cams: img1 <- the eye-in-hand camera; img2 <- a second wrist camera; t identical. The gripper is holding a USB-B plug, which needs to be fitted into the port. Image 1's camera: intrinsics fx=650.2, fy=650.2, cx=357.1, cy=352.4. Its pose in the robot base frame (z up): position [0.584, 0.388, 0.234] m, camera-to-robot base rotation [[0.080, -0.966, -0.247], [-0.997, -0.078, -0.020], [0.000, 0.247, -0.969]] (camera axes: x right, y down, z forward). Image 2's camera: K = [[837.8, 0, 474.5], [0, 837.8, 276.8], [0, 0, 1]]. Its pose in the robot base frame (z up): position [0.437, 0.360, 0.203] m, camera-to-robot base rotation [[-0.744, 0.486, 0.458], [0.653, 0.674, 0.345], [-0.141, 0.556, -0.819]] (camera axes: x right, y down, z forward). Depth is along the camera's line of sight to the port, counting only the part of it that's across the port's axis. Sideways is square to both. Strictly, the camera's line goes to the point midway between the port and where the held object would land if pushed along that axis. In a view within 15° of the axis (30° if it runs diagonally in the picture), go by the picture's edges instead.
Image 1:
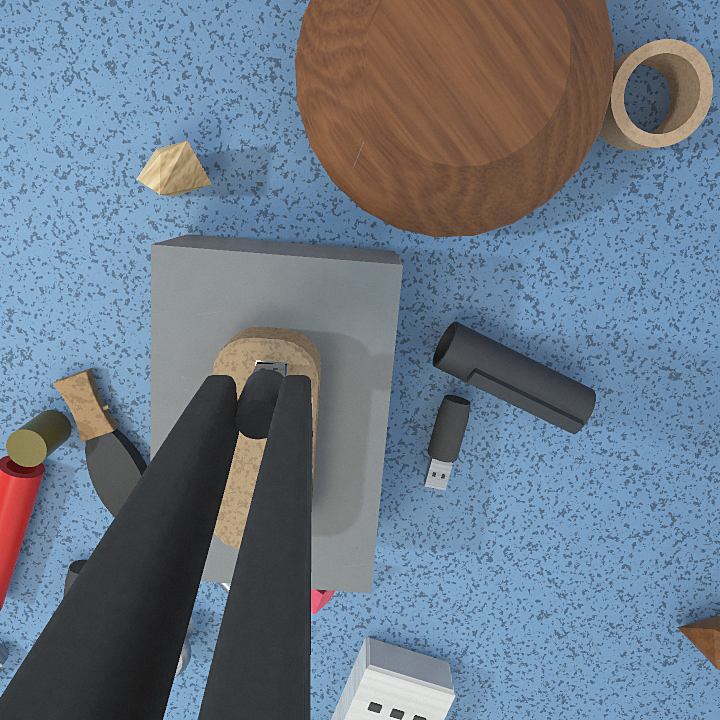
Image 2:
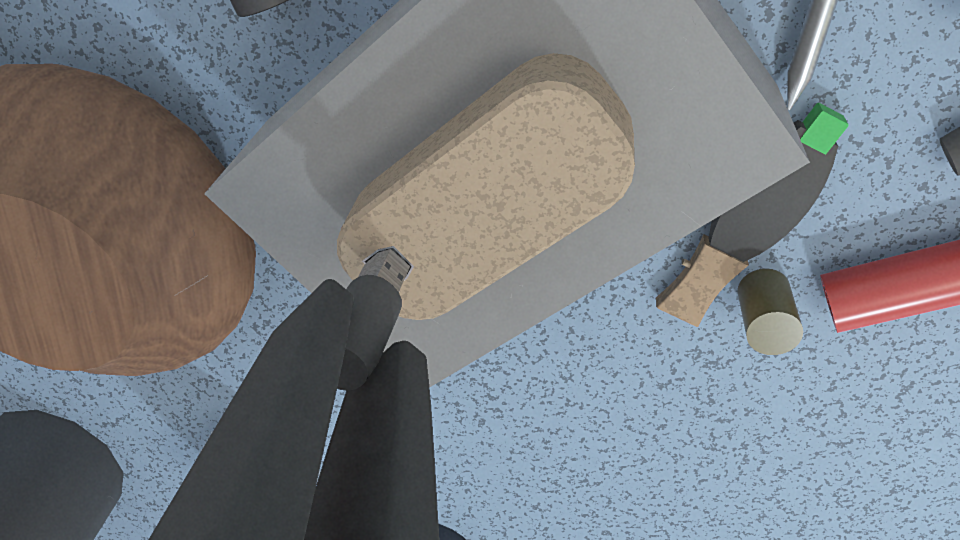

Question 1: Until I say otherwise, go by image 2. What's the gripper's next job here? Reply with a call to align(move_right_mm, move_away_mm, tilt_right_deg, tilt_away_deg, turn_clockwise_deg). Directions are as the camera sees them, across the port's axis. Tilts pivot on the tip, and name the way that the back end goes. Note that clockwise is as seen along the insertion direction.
align(0.0, 0.0, 2, 1, 5)
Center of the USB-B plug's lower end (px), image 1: x=271, y=376
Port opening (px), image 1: x=271, y=375
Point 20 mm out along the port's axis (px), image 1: x=261, y=398
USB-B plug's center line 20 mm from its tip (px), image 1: x=264, y=398
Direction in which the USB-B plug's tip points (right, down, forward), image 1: [-0.04, -0.25, 0.97]
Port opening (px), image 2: x=390, y=265
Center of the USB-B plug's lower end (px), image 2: x=389, y=266
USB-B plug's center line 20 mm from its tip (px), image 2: x=363, y=320
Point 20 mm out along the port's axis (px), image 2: x=366, y=322
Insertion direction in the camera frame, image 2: [0.14, -0.56, 0.82]
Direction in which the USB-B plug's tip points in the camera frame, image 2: [0.16, -0.53, 0.83]
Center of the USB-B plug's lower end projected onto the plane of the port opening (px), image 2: x=389, y=265
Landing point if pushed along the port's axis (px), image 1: x=271, y=375
